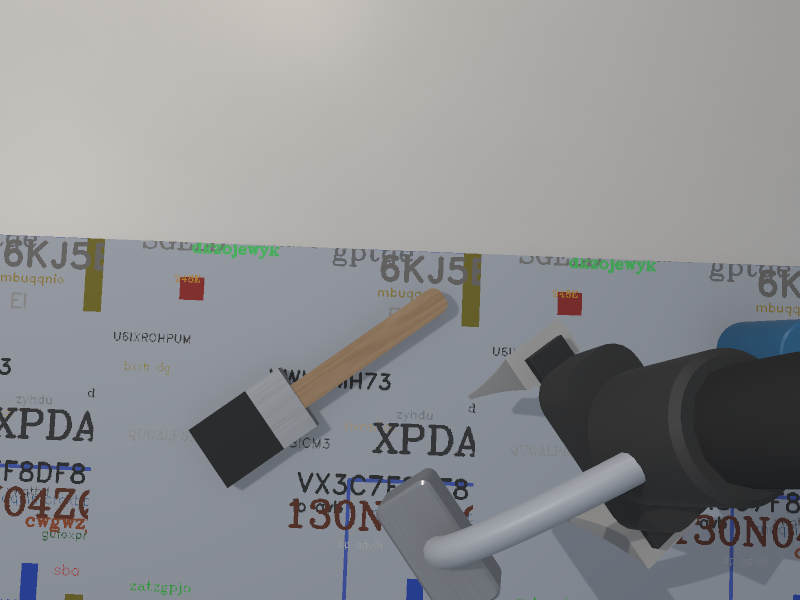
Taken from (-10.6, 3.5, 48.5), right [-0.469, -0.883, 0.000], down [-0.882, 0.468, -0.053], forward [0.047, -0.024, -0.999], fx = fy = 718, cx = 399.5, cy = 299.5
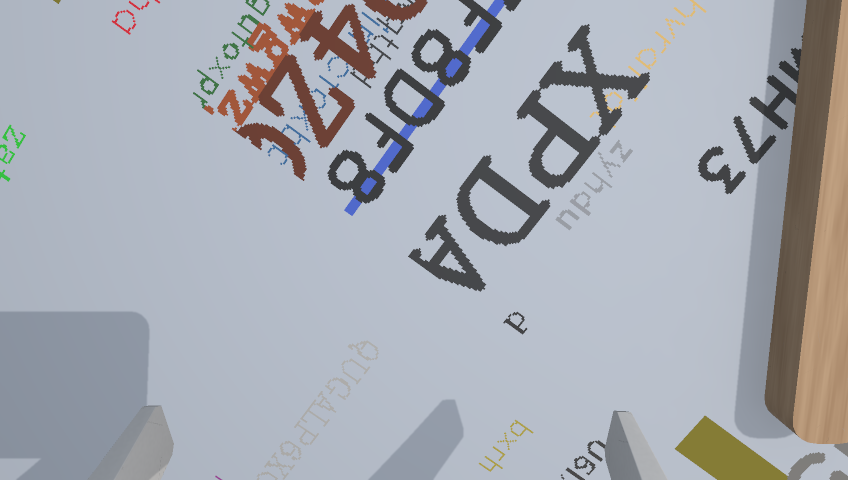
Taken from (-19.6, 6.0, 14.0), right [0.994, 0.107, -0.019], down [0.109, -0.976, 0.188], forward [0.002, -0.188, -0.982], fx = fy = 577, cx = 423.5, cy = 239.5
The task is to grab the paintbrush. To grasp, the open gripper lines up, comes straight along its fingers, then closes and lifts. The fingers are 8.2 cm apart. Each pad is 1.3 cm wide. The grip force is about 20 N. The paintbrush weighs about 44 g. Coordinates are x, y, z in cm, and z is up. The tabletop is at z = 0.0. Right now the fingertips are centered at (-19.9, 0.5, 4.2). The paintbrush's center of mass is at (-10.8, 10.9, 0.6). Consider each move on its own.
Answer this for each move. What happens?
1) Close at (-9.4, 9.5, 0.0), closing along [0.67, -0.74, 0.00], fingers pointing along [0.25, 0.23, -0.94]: A finger hits the paintbrush on the way in.
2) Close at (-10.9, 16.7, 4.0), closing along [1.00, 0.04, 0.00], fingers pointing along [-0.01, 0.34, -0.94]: The fingers miss it, and close on air.
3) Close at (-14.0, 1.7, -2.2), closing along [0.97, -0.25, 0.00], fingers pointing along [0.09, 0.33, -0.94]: A finger hits the paintbrush on the way in.
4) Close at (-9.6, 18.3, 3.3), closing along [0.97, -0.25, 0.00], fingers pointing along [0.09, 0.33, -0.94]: The fingers miss it, and close on air.
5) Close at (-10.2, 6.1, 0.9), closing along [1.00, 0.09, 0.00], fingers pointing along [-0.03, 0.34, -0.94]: It's held firmly, and lifts cleanly.
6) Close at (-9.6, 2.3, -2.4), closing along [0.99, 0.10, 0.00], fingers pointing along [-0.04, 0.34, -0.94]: A finger hits the table on the way in.
